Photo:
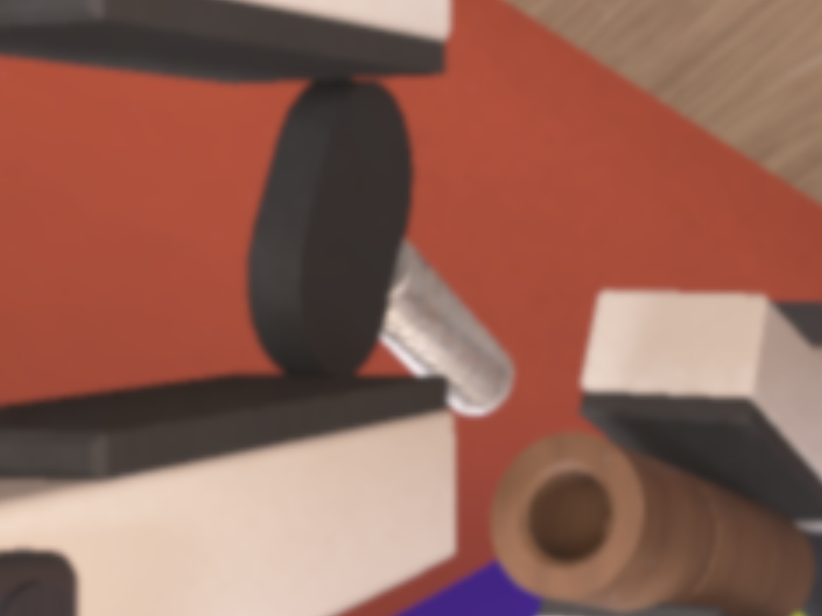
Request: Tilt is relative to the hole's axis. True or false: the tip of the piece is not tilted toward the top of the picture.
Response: True
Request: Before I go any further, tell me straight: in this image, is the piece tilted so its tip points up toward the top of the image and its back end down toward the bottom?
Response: No
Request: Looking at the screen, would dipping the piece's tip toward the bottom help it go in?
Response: No
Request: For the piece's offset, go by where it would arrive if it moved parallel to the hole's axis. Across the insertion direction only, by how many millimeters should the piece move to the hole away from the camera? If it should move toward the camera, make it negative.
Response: -10.4 mm
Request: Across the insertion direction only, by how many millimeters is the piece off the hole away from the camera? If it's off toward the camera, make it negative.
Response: +10.4 mm
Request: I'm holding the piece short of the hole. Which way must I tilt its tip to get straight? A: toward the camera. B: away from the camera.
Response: A
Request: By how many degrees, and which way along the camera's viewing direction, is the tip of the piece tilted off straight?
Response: 4° away from the camera
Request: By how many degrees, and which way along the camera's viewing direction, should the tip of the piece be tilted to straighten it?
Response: 4° toward the camera
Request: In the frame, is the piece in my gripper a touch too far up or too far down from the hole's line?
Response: up
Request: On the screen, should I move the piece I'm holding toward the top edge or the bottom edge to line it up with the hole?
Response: bottom
